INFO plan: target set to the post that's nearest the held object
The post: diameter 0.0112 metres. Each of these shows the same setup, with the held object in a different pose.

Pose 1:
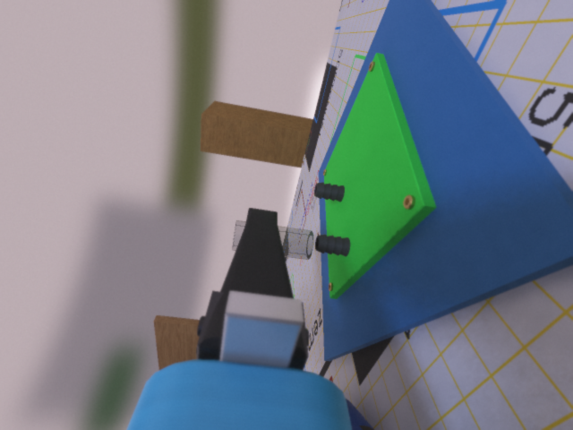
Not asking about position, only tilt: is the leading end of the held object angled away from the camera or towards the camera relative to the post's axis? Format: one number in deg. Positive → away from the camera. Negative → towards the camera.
1
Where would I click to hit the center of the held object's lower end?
(309, 245)
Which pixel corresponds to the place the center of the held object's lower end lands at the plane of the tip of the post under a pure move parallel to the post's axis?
(316, 245)

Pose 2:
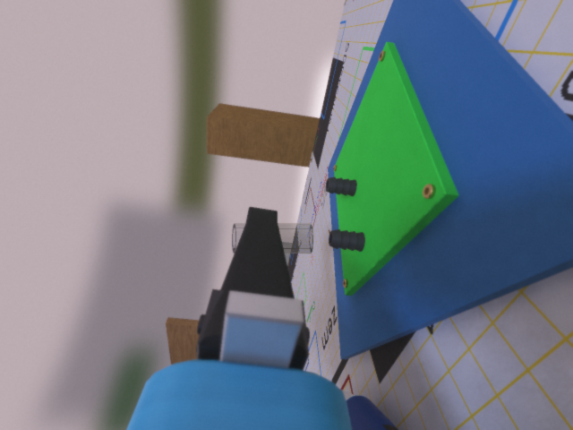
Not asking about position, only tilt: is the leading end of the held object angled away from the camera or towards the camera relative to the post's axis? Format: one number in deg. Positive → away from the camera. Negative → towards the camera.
-4
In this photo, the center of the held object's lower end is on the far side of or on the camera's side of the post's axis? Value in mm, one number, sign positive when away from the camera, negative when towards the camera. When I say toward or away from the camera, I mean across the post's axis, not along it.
2
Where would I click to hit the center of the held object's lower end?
(311, 238)
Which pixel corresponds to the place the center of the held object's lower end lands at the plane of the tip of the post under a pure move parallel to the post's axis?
(329, 240)

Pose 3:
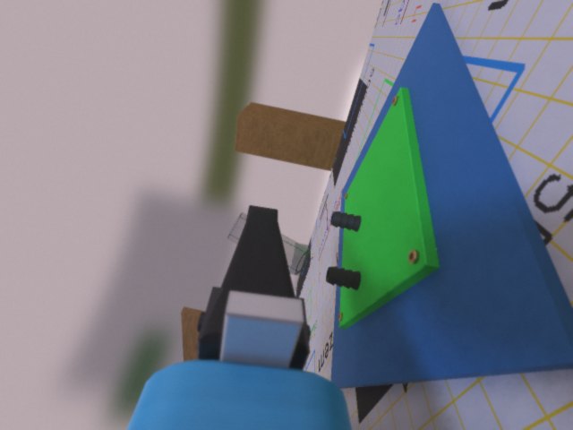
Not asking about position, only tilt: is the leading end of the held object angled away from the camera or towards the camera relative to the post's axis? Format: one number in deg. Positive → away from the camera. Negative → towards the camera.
7
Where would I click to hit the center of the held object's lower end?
(302, 262)
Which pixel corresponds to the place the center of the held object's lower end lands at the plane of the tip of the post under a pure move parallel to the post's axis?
(330, 268)

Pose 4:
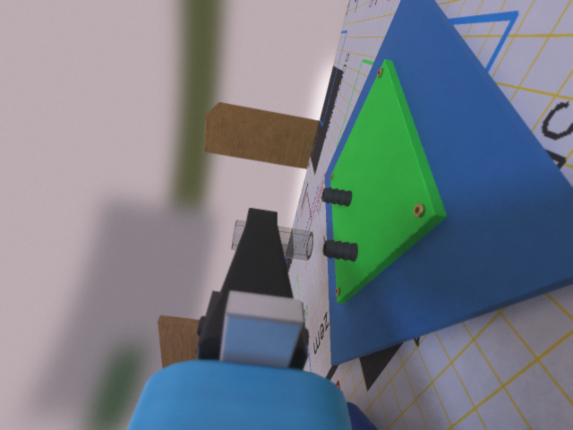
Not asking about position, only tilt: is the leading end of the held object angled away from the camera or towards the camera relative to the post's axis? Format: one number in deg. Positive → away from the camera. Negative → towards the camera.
0
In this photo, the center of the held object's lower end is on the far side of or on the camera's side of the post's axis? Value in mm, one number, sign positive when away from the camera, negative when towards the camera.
0
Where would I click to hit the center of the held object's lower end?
(309, 245)
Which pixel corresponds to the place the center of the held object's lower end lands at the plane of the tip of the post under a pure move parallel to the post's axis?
(325, 248)

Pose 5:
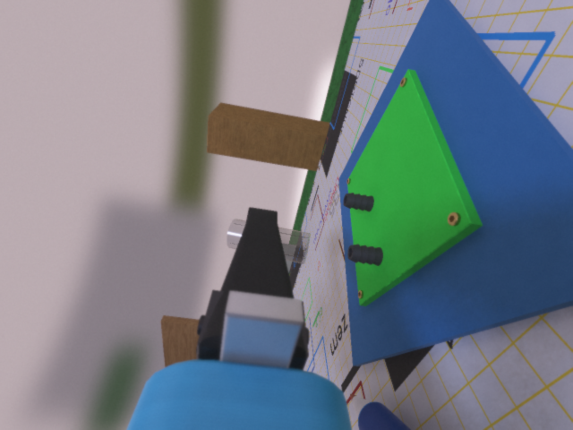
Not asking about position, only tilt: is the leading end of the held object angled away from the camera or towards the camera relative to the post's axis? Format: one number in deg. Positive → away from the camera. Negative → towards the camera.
-15
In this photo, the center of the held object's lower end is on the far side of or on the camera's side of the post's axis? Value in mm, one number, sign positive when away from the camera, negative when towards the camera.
-11
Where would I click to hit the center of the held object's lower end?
(307, 248)
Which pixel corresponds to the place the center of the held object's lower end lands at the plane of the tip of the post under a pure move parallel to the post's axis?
(357, 255)

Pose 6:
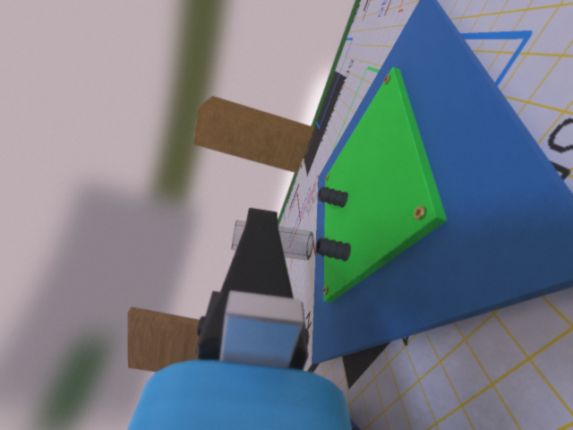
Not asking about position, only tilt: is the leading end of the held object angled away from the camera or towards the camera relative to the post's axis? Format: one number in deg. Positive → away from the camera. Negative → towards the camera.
-4
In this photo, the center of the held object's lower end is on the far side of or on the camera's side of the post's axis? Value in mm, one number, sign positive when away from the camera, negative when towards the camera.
-1
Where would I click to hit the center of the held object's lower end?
(309, 245)
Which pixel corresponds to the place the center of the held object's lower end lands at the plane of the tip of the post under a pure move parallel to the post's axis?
(318, 247)

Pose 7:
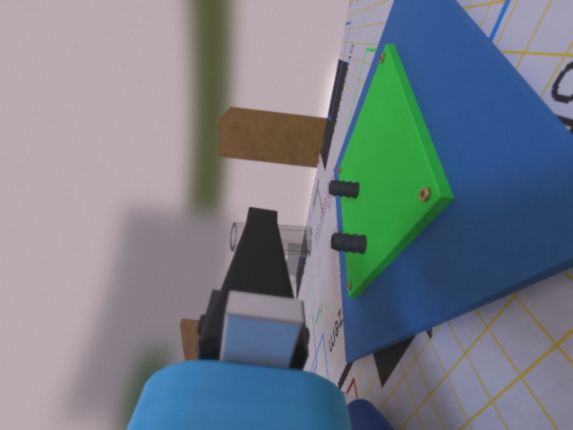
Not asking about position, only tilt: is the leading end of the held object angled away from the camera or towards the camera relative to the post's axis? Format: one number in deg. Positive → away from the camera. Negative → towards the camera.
-4
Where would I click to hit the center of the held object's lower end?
(310, 241)
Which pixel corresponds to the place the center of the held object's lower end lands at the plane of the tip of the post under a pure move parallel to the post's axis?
(332, 243)
